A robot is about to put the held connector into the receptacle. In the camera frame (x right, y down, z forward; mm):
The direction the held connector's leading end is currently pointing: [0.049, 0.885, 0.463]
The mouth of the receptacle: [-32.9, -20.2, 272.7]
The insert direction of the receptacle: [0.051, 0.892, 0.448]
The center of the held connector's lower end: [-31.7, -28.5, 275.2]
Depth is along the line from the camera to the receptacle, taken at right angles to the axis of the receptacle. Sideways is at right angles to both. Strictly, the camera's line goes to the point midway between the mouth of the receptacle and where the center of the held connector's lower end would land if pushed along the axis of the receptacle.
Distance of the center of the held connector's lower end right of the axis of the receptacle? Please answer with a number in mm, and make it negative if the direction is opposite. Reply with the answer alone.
+2.4

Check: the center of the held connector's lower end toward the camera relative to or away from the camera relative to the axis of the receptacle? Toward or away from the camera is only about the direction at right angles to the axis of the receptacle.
Away

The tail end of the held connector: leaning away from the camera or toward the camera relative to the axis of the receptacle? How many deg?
Toward, 1°
